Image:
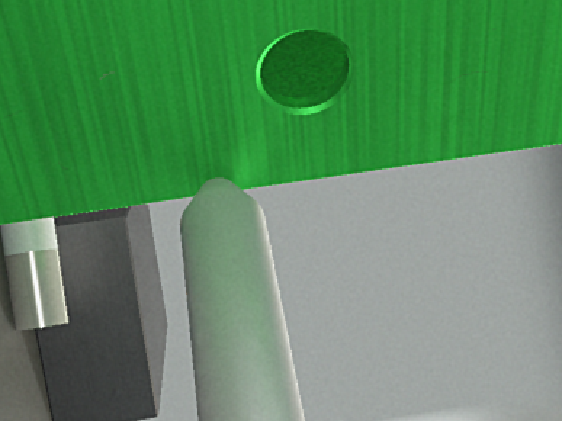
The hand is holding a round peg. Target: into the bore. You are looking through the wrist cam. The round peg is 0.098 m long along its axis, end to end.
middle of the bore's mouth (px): (305,73)
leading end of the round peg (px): (217,192)
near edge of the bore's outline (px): (298,34)
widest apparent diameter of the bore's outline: 90 px
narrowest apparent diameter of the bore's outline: 76 px
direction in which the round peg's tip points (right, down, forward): [-0.14, -0.65, 0.75]
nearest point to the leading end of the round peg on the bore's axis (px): (307,79)
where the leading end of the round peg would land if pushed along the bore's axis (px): (216,185)

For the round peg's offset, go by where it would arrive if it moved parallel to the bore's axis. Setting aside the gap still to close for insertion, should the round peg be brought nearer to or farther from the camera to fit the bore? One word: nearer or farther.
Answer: nearer

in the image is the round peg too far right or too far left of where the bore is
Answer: too far left

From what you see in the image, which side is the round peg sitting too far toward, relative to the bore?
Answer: The left

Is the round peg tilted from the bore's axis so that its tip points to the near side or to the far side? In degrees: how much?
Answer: 0 degrees
